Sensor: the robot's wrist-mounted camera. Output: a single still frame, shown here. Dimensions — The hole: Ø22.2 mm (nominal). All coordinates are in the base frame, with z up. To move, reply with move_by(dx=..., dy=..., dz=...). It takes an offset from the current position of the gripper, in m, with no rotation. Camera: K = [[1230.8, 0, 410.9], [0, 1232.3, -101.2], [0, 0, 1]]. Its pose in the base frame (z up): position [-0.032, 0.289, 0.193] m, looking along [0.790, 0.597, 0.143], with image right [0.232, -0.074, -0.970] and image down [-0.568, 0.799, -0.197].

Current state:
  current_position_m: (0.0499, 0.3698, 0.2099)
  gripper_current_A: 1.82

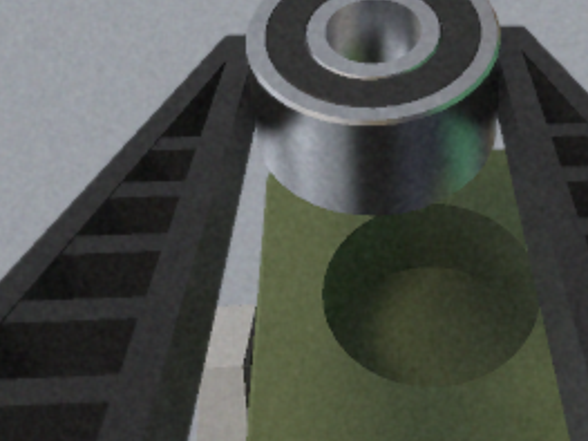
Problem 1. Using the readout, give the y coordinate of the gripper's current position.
0.3698

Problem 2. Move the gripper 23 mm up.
move_by(dx=0.0000, dy=0.0000, dz=0.0230)

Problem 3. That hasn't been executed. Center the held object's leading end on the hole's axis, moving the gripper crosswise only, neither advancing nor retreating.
move_by(dx=0.0014, dy=-0.0004, dz=-0.0046)
